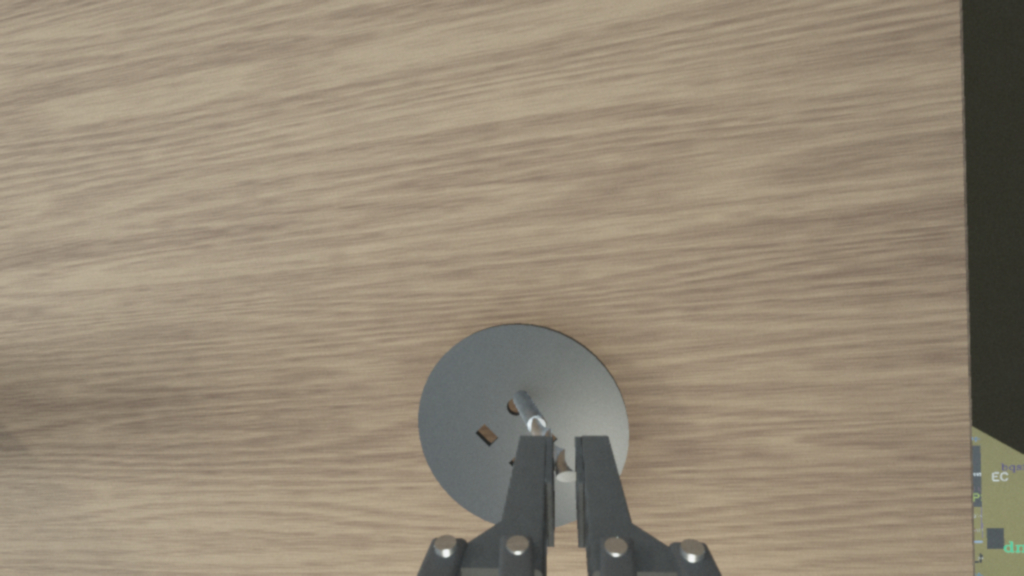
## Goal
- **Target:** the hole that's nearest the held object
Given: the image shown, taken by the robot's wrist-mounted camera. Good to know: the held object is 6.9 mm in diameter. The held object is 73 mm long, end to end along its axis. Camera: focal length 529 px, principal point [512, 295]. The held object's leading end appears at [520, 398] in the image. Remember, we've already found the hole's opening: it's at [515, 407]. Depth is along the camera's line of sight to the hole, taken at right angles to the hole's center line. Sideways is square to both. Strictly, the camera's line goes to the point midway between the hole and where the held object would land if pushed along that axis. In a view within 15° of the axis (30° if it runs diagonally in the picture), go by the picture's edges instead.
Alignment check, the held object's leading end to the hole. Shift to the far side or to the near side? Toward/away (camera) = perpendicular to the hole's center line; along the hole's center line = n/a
Far side
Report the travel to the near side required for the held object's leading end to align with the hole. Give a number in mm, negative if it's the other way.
-5.5
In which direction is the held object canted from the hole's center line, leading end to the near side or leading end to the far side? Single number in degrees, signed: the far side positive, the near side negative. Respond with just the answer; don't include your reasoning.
10
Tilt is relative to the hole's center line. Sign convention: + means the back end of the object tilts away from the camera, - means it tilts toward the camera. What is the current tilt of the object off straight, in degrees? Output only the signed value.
-10
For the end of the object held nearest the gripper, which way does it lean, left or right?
right
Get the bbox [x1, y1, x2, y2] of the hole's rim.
[506, 398, 524, 415]
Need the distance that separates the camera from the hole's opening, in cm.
22.4 cm
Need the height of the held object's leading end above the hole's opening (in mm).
2.2 mm
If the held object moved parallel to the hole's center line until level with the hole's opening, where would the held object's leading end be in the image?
[521, 396]
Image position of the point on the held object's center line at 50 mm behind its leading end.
[549, 444]
